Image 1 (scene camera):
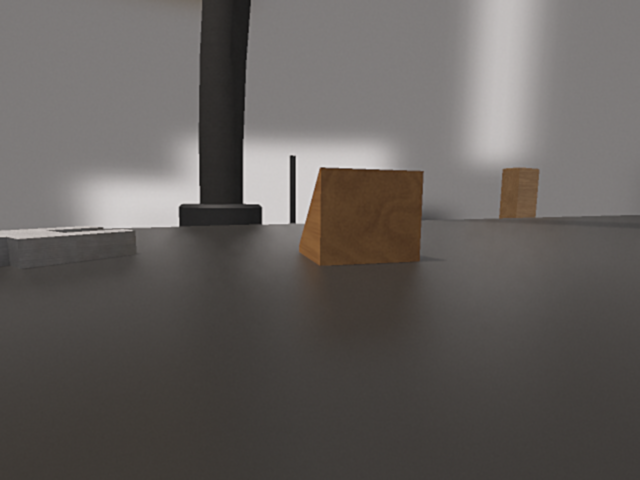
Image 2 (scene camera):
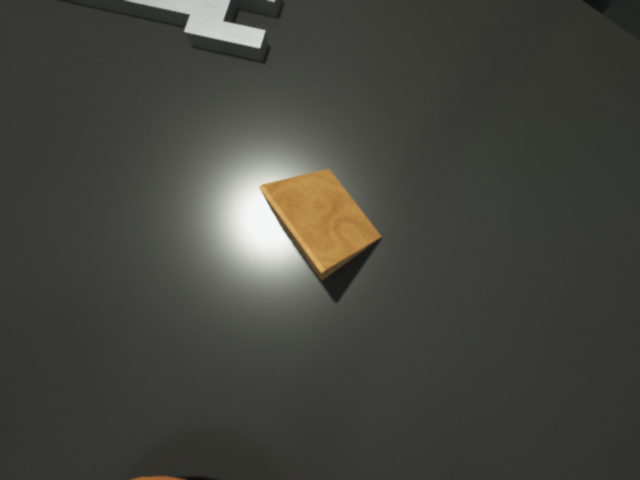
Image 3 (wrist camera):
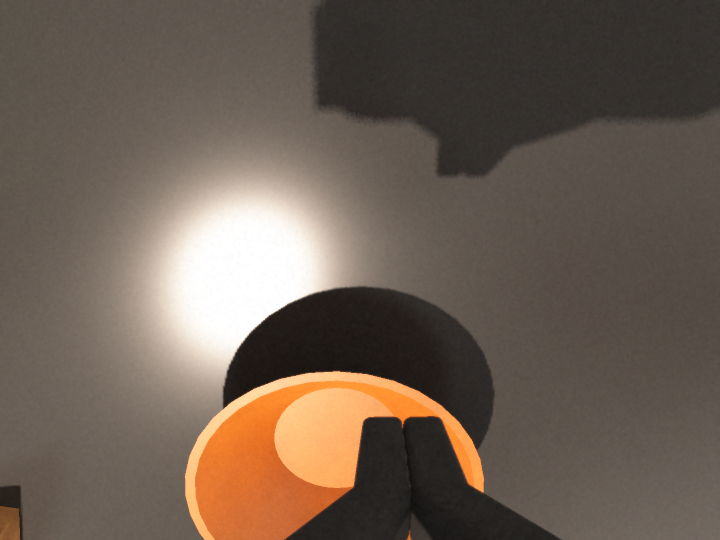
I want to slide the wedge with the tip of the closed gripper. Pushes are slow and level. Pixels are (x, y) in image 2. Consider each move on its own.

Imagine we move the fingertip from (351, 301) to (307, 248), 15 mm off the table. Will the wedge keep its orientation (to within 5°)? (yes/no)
no

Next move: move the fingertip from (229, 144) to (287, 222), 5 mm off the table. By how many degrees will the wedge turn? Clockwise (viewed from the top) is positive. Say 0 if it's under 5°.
-15

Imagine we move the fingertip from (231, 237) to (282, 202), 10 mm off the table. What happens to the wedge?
It slides, and turns clockwise by about 45° (seen from above).

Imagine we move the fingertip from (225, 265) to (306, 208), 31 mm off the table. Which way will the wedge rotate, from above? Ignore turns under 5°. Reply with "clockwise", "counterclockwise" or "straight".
clockwise
